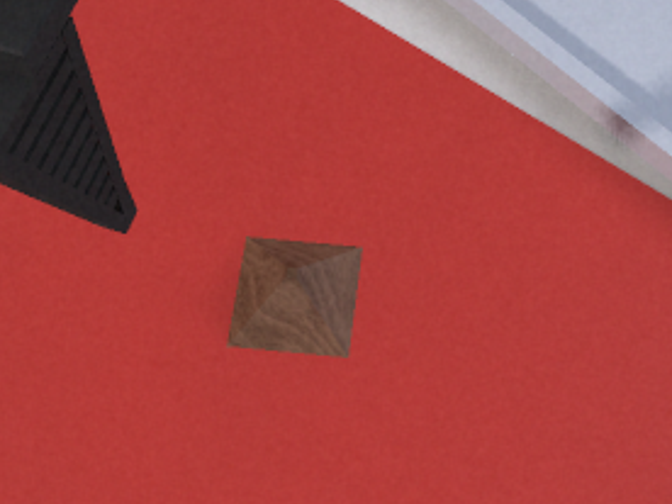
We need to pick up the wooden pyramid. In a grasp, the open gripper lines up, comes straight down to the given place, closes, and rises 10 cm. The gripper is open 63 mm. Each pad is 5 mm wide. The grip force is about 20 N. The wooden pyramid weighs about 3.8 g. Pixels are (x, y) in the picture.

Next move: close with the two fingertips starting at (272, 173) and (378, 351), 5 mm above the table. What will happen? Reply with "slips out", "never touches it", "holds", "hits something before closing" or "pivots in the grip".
slips out
